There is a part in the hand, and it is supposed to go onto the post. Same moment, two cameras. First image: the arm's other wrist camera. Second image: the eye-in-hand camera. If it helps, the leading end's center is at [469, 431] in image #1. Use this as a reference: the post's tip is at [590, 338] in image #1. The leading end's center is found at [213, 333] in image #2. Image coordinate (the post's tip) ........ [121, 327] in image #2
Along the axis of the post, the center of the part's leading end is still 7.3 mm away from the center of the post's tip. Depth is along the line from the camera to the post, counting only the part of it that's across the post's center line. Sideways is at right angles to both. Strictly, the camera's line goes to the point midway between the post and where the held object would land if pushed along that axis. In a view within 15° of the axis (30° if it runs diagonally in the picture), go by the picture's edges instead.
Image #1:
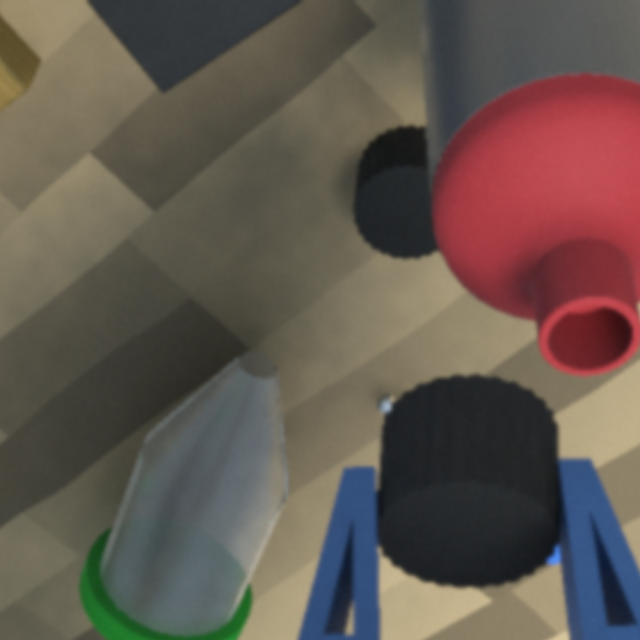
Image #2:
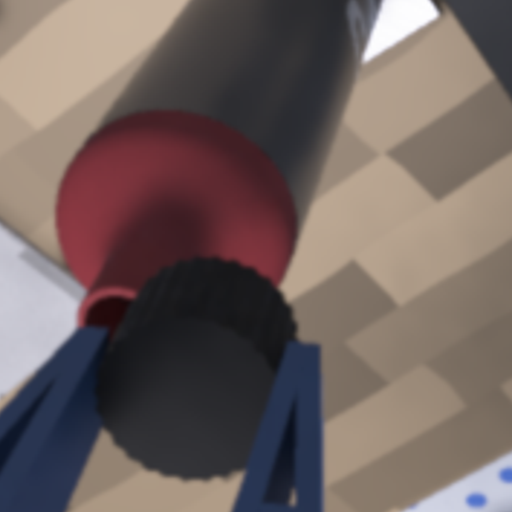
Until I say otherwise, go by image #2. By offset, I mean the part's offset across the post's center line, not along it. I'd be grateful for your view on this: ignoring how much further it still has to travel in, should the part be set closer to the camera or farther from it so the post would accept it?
farther

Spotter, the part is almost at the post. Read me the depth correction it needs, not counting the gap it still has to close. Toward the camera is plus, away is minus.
-10.0 mm

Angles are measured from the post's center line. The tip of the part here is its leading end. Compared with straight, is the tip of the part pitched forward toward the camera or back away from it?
The tip is pitched back away from the camera.

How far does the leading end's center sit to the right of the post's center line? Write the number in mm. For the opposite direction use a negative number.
9.0

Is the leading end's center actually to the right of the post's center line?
Yes
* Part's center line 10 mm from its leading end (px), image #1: [467, 512]
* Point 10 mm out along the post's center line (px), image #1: [600, 406]
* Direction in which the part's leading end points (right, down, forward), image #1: [0.09, -0.81, 0.57]
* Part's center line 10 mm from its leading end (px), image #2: [194, 384]
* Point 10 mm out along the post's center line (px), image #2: [92, 383]
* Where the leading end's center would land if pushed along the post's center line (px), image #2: [229, 294]
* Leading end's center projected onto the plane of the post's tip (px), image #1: [465, 382]
